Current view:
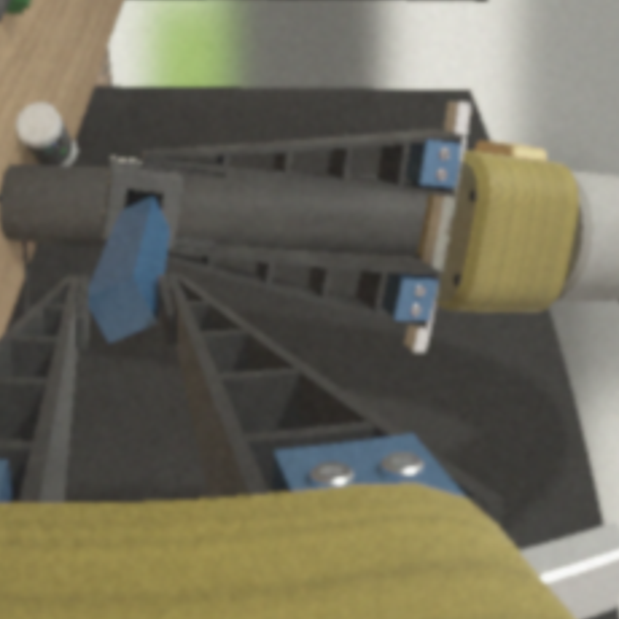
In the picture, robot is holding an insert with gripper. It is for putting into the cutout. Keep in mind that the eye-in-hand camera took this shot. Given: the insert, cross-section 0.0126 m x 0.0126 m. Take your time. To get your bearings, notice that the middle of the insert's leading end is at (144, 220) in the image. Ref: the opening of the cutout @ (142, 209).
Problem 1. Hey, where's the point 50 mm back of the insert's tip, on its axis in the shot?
(131, 269)
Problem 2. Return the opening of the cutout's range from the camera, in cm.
26.0 cm
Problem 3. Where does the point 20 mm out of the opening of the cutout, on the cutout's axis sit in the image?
(145, 220)
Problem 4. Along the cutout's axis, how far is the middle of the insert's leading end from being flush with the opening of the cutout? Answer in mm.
Can't tell exactly from nearly end-on: probably 0 to 23 mm. A look from the side would help.
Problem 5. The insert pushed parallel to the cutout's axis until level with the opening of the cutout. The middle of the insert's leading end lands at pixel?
(143, 214)
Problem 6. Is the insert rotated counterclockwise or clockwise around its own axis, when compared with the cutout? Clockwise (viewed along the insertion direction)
counterclockwise
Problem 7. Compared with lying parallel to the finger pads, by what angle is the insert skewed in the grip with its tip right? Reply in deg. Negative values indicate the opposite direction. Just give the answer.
7
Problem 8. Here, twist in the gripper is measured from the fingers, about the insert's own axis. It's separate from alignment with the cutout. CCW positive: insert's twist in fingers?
+26°
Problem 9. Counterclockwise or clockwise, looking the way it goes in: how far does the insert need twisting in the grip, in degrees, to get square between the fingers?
clockwise, 26 degrees
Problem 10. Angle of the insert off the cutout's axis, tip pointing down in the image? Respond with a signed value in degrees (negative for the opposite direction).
-4
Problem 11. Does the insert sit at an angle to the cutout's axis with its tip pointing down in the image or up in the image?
up
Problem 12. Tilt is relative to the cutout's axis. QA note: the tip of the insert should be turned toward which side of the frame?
Left
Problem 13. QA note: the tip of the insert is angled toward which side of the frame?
Right
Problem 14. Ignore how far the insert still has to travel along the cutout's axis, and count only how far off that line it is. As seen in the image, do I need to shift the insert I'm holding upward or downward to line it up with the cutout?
upward
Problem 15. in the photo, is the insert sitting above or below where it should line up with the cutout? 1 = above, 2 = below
2
